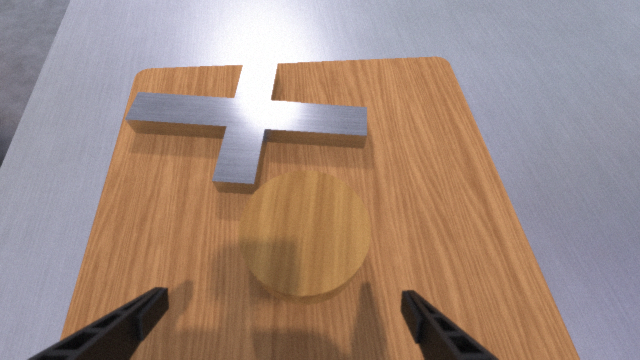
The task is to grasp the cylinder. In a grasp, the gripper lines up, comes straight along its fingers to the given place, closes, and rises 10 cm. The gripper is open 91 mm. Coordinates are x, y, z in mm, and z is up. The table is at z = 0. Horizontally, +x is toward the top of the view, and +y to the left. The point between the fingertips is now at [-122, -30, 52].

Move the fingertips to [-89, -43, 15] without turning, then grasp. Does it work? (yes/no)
yes

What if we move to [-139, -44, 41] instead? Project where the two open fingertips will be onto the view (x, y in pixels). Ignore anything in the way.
[205, 346] and [433, 348]

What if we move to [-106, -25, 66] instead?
[149, 246] and [389, 250]

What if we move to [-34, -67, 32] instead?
[280, 145] and [433, 149]

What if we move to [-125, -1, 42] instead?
[105, 307] and [326, 309]
